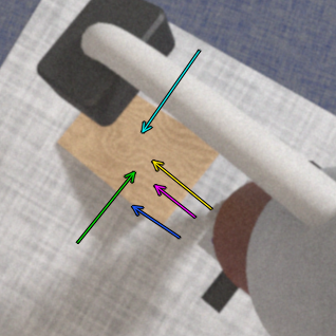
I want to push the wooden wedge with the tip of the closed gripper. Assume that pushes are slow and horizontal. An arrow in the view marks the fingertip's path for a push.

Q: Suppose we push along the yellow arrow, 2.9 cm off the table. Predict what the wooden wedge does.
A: It slides along with almost no turn.
